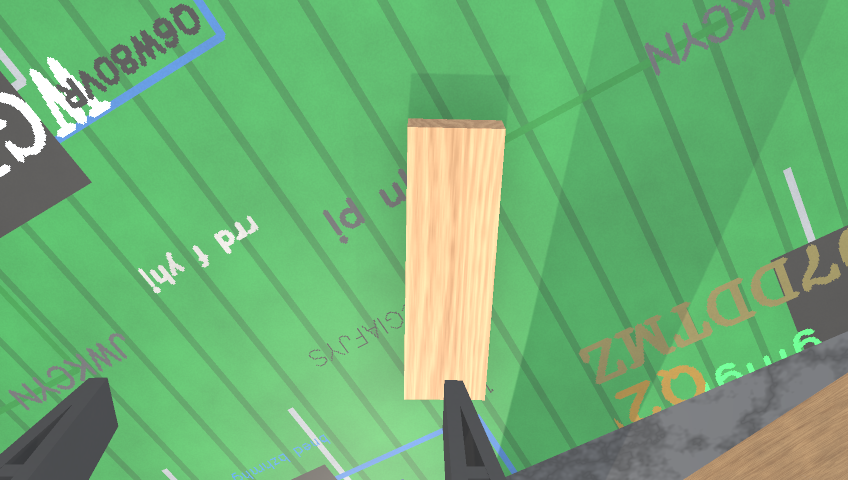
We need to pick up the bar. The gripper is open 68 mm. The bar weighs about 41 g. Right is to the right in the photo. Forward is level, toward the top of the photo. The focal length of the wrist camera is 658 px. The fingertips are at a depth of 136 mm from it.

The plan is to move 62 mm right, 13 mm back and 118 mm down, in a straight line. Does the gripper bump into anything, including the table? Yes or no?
No
